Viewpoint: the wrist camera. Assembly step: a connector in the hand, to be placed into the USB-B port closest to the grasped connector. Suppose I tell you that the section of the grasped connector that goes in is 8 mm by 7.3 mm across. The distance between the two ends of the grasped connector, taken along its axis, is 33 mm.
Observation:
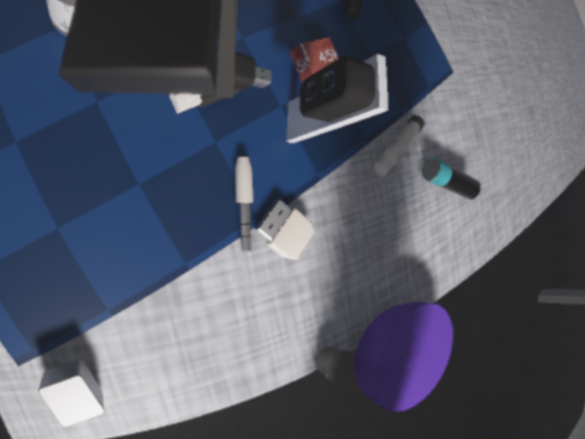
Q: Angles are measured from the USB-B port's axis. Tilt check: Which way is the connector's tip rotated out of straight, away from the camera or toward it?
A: The tip is rotated 15° away from the camera.
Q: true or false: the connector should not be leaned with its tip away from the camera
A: true
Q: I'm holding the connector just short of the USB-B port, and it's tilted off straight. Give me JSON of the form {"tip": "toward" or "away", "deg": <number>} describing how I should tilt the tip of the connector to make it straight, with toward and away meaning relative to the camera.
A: {"tip": "toward", "deg": 15}
